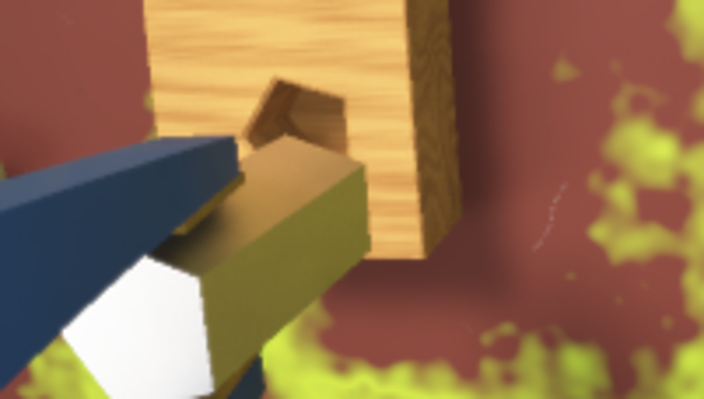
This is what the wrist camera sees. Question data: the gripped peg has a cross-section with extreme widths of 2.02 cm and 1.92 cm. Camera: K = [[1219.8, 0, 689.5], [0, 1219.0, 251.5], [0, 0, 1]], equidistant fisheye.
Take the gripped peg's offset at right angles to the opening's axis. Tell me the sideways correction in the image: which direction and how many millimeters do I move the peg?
Left, 17.1 mm

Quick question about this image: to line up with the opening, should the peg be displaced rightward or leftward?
It should be displaced leftward.

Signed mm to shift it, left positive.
17.1 mm

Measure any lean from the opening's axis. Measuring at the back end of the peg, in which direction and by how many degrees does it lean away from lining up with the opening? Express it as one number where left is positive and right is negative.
+2°
